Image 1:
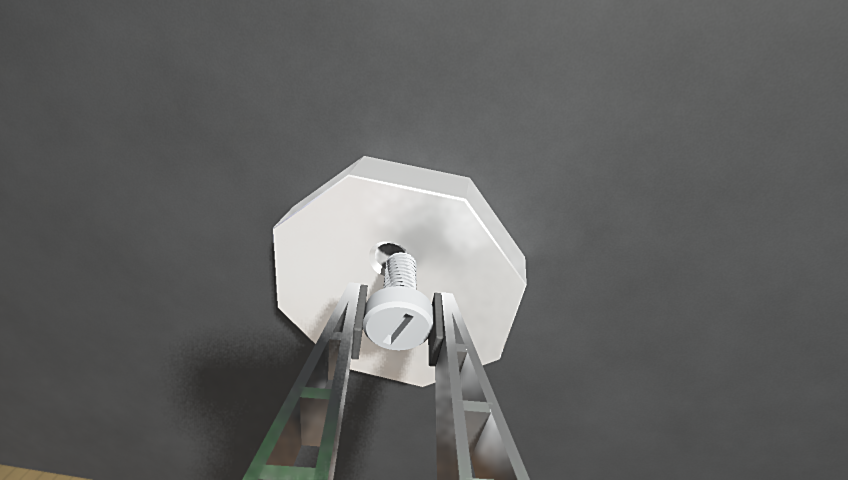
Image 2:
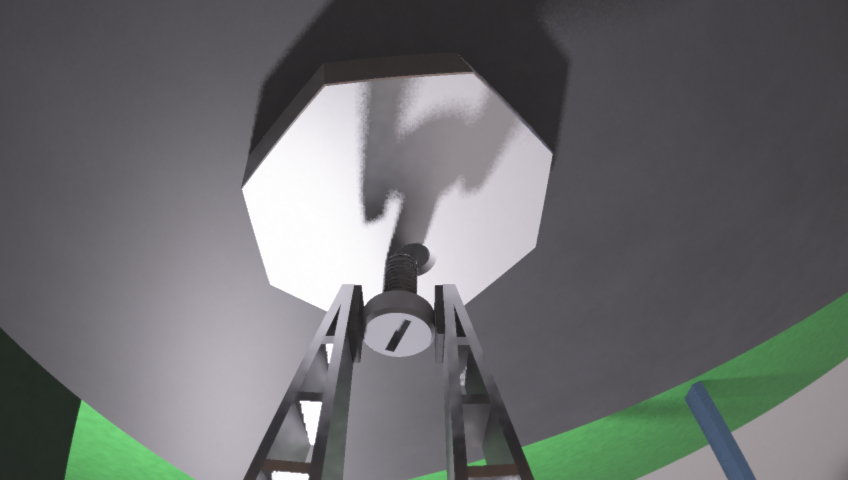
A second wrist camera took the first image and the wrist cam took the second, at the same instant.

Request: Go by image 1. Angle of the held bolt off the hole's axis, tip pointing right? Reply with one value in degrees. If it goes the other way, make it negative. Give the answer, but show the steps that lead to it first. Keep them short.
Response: Tip at (401, 263)
30 mm back along its center line: (398, 322)
If it were straight, that would be at (381, 315)
The difference has a component of 18.3 px right
At about 3.08 px/mm, that's 18.3 / 3.08 = 5.9 mm
Its tail end leans asin(5.9 / 30) = 11° that way, so its tip points left
Final answer: -11
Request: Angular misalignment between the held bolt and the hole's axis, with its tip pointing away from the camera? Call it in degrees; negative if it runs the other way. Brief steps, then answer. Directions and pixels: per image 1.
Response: Tip at (401, 263)
30 mm back along its center line: (398, 322)
If it were straight, that would be at (381, 315)
The difference has a component of 1.2 px away from the camera
At about 2.25 px/mm, that's 1.2 / 2.25 = 0.5 mm
Its tail end leans asin(0.5 / 30) = 1° that way, so its tip points towards the camera
Final answer: -1
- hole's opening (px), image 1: (389, 259)
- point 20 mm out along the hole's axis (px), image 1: (376, 291)
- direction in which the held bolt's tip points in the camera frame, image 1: [-0.01, -0.61, 0.80]
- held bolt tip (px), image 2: (401, 265)
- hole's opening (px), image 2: (413, 260)
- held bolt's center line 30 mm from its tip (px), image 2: (398, 328)
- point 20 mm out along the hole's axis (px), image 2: (424, 301)
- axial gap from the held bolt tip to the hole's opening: 1.2 mm
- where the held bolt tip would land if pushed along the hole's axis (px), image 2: (400, 262)
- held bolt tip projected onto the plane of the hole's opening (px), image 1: (401, 262)
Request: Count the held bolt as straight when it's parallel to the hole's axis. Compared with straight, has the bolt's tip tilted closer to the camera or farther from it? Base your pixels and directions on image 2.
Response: Farther from the camera.
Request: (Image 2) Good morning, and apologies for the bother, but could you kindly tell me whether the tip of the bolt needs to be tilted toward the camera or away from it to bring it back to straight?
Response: Toward
